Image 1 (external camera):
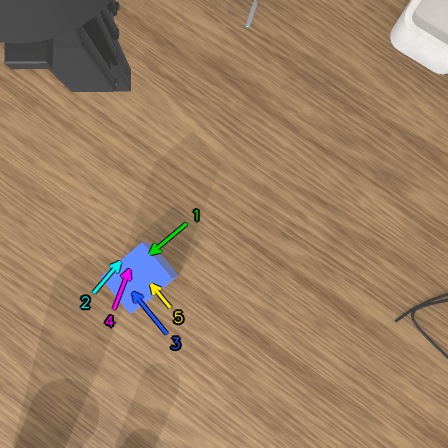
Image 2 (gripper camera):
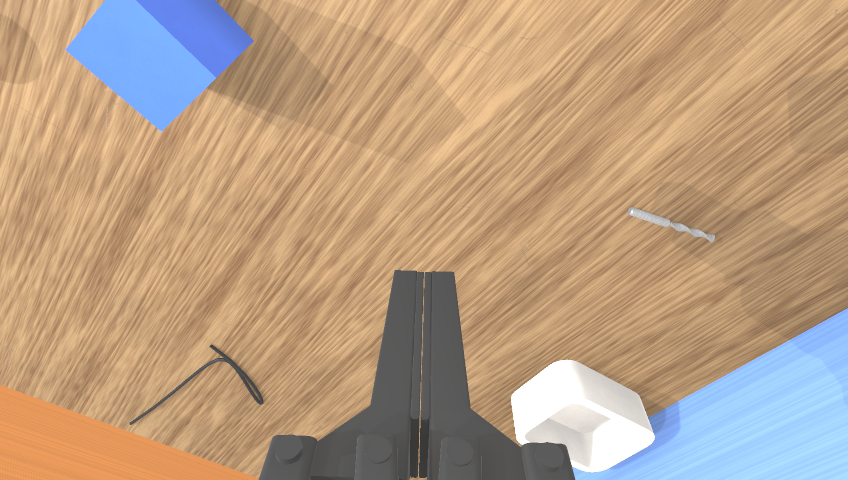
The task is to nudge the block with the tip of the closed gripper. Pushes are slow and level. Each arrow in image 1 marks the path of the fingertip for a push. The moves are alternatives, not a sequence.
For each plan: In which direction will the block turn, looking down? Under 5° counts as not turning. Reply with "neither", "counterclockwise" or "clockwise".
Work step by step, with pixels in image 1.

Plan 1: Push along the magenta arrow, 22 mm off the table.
Center of mass: [142, 276]
Path: [114, 308] to [128, 270]
Looking along the push, its line passes 17 mm left of the center of mass.
Pushing on the left turns it clockwise.
Answer: clockwise

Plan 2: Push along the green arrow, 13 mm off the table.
Center of mass: [142, 276]
Path: [185, 224] to [151, 253]
Looking along the push, its line passes 15 mm right of the center of mass.
Pushing on the right turns it counterclockwise.
Answer: counterclockwise
